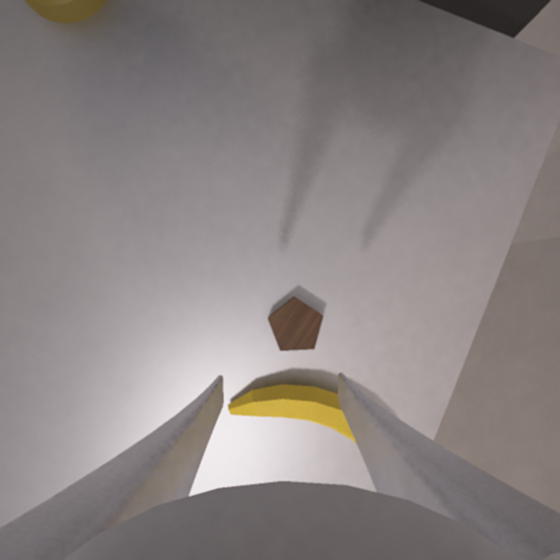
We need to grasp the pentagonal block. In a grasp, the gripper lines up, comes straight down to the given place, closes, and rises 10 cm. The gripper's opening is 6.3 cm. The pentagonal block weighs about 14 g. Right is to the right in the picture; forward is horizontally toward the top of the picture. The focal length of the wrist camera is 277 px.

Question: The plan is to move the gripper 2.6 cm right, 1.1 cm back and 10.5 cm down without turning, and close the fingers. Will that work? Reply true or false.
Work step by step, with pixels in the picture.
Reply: Open fingertips: (274, 355) and (341, 354)
Their height above the table: 0.6 cm
Way in: clear.
The fingers overlap it by 0.8 cm from their tips.
They only catch its edge, so the first finger pushes it aside.
Answer: false

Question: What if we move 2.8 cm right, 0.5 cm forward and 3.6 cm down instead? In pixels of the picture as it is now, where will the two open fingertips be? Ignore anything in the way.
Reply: (275, 361) and (367, 359)

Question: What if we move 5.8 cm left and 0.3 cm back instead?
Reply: (118, 394) and (233, 392)

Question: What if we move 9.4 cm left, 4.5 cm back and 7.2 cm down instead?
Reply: (125, 408) and (202, 406)

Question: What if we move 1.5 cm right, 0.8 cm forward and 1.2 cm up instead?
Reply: (248, 383) and (372, 380)
